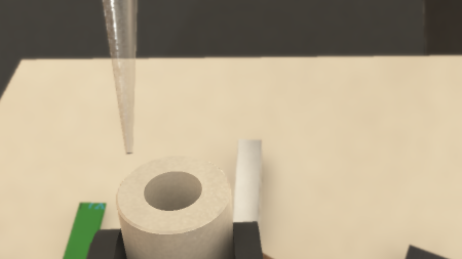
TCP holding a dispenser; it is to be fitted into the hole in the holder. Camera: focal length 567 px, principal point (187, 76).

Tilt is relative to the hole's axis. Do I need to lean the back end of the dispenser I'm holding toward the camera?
Yes.

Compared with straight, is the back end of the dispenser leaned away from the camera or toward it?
Away from the camera

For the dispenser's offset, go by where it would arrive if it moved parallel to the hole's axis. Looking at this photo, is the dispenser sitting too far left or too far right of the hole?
It's sitting too far left.

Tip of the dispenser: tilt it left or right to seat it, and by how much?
Right by 5.2°

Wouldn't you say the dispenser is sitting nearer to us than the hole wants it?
Yes
